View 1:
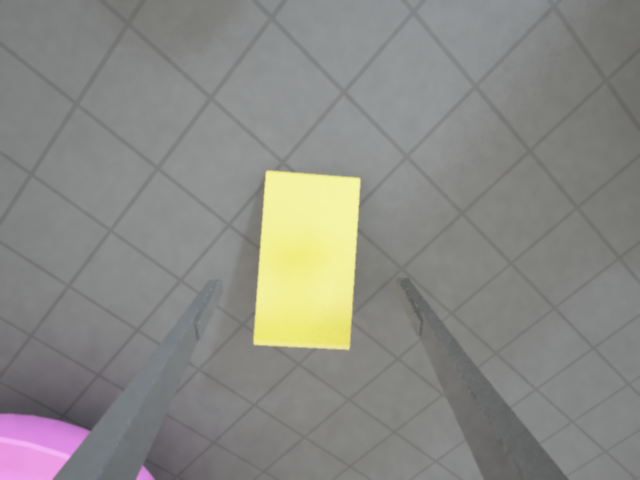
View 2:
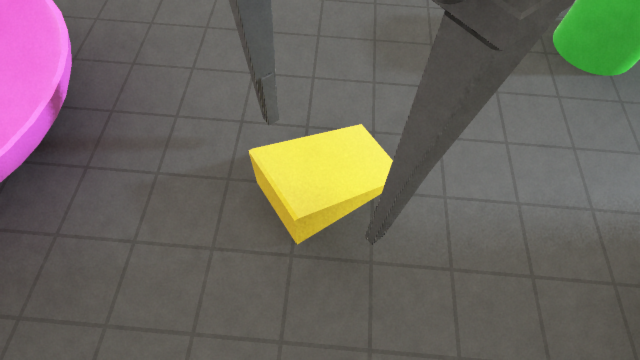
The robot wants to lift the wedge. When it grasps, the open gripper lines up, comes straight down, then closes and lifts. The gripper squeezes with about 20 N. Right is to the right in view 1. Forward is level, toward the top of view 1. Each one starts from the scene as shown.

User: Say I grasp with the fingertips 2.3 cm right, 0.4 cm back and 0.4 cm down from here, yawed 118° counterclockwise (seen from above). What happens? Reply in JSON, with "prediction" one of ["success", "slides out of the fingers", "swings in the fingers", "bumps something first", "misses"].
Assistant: {"prediction": "slides out of the fingers"}

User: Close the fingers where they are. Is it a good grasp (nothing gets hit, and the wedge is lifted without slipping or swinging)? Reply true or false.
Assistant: true

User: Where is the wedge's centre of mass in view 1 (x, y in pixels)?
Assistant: [306, 273]

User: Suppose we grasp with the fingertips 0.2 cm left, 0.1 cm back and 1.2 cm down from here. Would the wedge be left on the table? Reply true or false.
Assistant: false

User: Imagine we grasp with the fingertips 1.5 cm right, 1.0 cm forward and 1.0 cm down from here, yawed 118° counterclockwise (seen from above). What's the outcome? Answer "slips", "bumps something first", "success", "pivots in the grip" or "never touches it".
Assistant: slips

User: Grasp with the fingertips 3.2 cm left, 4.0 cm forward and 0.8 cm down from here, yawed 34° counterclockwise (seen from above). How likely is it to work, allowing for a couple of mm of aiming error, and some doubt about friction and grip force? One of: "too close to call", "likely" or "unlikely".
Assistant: unlikely

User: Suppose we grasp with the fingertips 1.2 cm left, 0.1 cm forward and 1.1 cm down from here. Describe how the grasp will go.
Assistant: It's held firmly, and lifts cleanly.

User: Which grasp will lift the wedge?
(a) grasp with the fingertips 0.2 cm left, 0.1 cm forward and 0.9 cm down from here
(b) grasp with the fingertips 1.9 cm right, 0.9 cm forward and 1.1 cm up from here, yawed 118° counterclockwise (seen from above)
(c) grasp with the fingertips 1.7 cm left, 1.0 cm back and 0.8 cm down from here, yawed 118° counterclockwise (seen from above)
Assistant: (a)

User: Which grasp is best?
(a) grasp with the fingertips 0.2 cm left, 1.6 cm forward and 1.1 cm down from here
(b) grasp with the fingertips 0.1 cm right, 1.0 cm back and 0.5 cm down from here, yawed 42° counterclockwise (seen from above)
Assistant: (a)

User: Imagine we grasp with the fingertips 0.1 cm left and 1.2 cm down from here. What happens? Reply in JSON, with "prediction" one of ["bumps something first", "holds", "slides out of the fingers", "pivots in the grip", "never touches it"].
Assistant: {"prediction": "holds"}
